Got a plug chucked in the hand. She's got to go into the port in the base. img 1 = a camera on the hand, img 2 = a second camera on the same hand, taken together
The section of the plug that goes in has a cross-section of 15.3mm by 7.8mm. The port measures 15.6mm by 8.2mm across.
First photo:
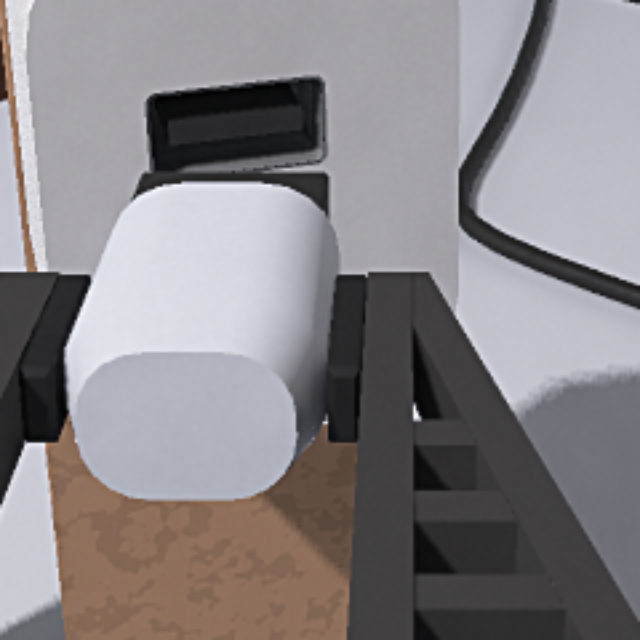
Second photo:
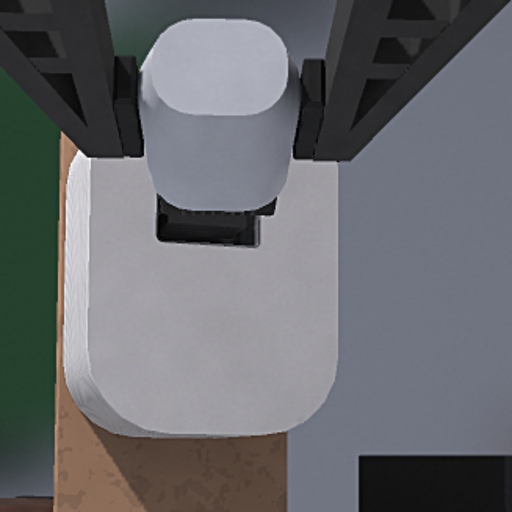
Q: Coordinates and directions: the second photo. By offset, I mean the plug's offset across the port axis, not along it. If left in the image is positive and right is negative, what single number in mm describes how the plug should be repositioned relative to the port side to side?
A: -3 mm

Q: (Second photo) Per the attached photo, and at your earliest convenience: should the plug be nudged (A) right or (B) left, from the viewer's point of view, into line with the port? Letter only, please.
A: A

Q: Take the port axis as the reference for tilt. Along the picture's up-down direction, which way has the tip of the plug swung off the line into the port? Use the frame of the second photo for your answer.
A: Downward

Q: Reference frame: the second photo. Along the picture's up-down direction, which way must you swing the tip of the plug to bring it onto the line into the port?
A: Upward

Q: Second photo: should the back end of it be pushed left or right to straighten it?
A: right

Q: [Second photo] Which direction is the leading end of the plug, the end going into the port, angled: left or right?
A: right

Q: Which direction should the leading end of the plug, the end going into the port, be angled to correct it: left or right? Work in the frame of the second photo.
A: left
